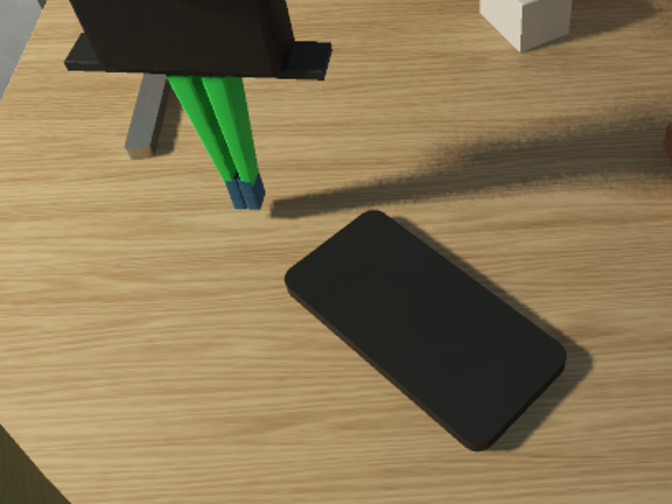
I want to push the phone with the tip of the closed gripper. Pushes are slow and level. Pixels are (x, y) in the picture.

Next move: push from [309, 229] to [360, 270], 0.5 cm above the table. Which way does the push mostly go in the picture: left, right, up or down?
right

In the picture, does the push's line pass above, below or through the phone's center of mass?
Through it

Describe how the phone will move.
It slides along with almost no turn.
